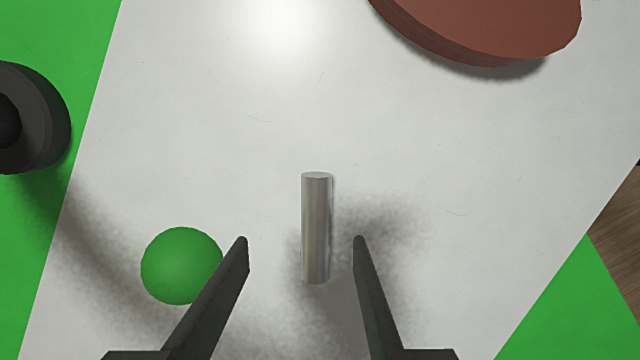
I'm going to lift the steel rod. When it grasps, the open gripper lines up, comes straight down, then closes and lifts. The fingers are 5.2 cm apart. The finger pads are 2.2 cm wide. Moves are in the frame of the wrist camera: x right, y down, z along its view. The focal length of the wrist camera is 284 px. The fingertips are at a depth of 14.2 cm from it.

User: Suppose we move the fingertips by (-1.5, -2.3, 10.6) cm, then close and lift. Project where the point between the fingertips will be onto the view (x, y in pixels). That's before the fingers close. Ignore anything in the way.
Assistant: (291, 196)

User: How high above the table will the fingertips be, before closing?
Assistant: 0.5 cm

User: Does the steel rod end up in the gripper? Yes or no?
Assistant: No

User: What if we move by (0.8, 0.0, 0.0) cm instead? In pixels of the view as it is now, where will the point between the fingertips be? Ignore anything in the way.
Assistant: (316, 255)

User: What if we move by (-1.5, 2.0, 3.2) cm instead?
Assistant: (280, 273)

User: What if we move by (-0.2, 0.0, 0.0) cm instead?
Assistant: (297, 255)

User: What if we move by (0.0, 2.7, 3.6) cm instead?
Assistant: (304, 283)

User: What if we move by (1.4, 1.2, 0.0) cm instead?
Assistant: (329, 278)

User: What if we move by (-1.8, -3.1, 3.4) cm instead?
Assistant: (275, 190)

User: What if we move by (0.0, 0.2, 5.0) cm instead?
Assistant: (305, 239)

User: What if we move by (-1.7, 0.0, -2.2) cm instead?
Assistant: (258, 268)
